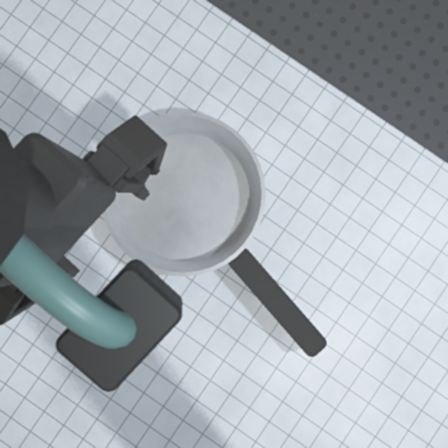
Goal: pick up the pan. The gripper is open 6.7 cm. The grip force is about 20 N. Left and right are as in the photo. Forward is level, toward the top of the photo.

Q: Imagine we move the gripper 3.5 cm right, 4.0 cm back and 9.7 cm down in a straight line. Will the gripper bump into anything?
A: No.
